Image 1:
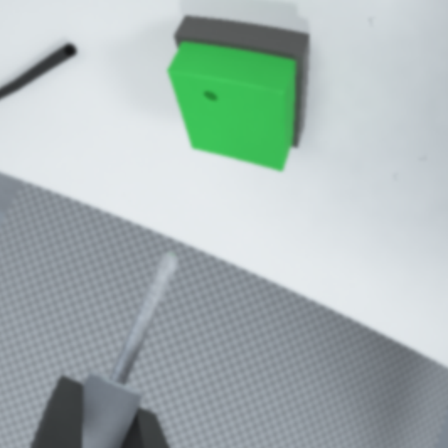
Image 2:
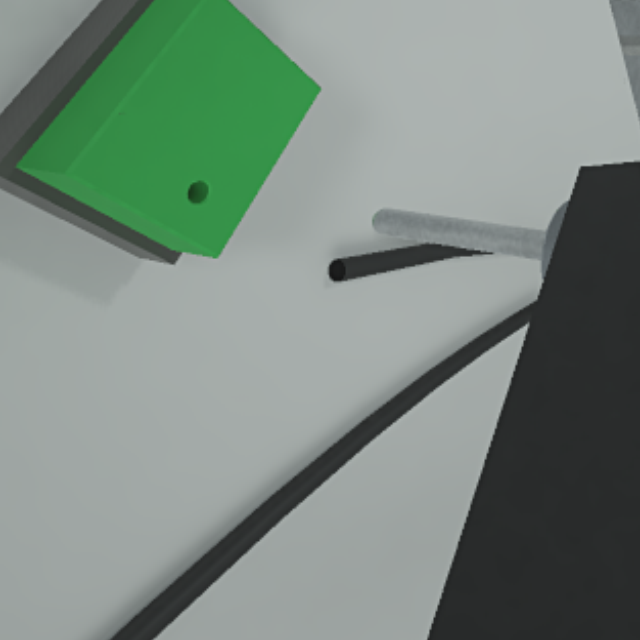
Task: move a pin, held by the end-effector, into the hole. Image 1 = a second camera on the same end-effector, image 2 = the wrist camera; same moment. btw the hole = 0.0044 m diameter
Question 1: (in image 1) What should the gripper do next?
Move the pin 7.3 mm left and 6.4 mm away from the camera. Then slide it straight in.
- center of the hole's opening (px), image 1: [210, 96]
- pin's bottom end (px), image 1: [172, 253]
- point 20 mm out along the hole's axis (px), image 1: [187, 148]
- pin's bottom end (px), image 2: [375, 219]
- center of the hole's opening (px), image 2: [199, 192]
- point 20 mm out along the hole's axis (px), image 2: [275, 203]
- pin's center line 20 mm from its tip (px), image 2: [482, 236]
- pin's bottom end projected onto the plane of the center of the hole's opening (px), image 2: [151, 185]
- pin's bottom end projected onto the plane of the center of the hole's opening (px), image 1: [238, 95]
